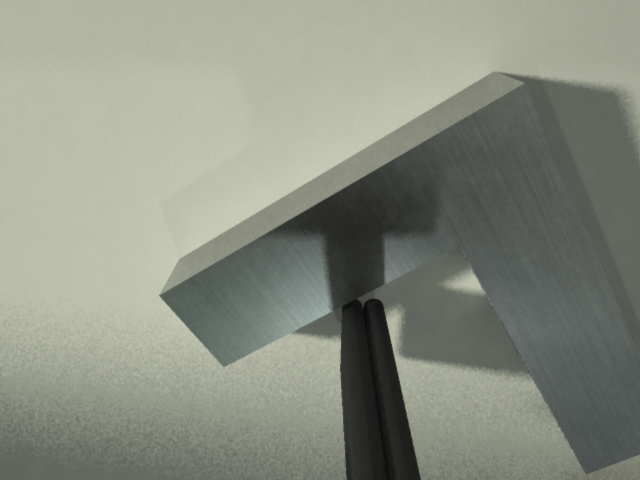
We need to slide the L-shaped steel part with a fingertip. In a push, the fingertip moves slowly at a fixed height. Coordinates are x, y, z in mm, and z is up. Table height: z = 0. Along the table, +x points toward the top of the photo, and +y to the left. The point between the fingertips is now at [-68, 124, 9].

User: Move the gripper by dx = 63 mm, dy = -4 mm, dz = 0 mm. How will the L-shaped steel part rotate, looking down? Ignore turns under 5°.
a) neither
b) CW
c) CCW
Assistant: b

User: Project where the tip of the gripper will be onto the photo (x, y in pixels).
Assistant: [397, 43]

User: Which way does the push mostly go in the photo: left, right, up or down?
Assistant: up

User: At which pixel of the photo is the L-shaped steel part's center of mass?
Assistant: [460, 282]

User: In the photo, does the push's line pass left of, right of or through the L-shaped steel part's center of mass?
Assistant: Left of it

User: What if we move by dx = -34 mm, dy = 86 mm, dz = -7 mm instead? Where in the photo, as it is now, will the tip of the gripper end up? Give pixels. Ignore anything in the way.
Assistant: [42, 421]

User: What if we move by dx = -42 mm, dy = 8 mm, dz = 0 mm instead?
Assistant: [324, 462]

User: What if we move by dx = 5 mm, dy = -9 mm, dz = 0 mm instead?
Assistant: [399, 318]

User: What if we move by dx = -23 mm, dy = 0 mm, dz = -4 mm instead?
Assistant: [356, 398]
